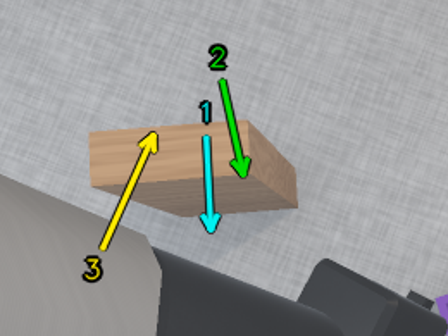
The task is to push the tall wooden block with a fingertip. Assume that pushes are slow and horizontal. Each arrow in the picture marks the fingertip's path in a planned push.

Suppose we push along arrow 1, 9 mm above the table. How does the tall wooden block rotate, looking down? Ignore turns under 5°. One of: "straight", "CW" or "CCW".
CCW
